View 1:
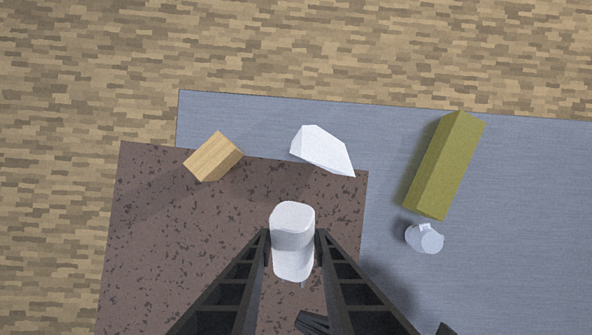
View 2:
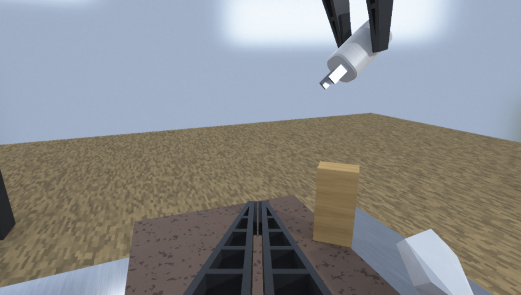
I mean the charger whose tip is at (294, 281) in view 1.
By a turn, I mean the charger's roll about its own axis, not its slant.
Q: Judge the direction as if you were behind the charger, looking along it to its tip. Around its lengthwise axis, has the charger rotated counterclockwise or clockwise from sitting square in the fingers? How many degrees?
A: Clockwise, 20°

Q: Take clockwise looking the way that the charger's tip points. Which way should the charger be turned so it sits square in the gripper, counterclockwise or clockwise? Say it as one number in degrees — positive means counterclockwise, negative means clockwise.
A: 20
